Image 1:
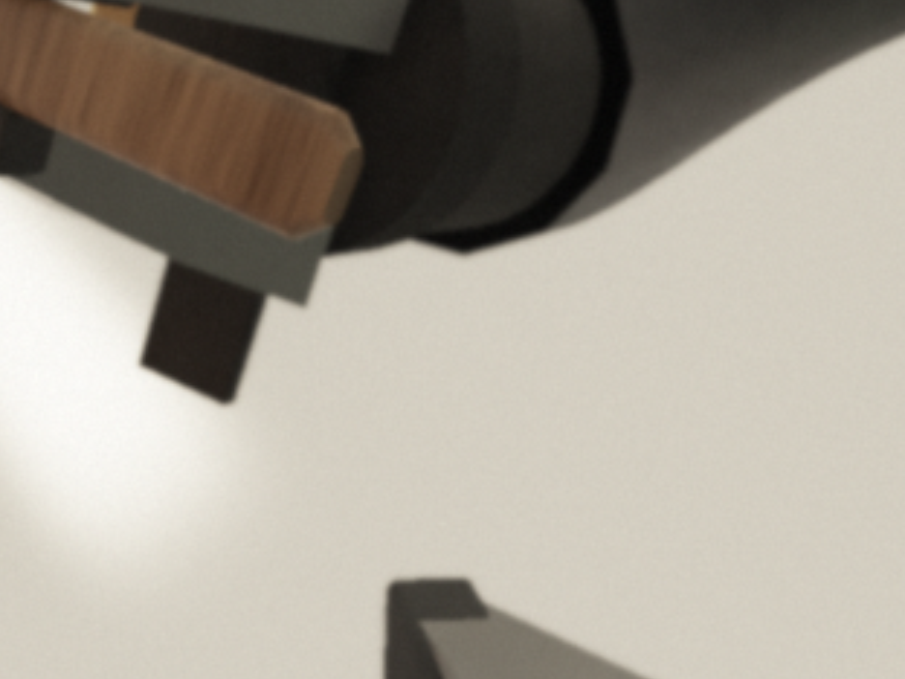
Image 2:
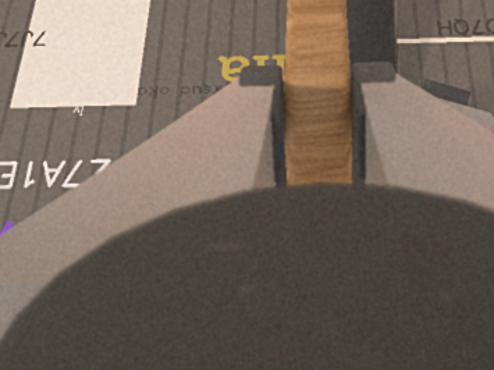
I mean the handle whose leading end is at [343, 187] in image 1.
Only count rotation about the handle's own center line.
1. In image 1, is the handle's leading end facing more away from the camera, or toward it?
toward
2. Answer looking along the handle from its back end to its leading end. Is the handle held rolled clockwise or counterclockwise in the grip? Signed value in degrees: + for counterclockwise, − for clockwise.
6
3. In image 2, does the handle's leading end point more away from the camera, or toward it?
away
